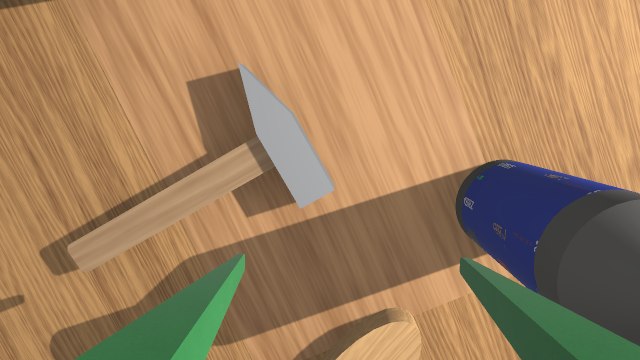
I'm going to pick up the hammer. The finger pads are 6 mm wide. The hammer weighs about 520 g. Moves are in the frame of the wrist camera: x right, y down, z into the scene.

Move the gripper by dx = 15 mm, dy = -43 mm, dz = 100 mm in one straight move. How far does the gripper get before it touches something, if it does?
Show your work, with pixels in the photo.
Path of the gripper's tip: (352, 262) to (363, 156)
Height above the table: 163 mm to 57 mm
Nothing is in the way.
Answer: All the way

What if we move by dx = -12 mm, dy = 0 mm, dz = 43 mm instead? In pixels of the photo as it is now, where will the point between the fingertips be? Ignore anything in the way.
(319, 243)

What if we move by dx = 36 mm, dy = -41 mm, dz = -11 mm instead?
(464, 142)

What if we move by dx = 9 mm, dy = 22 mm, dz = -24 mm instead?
(389, 355)

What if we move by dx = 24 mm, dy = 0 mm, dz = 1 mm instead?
(419, 261)

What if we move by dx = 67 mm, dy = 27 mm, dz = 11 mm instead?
(526, 328)

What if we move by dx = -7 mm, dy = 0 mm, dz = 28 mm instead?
(330, 249)

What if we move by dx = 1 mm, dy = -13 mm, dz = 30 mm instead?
(348, 217)
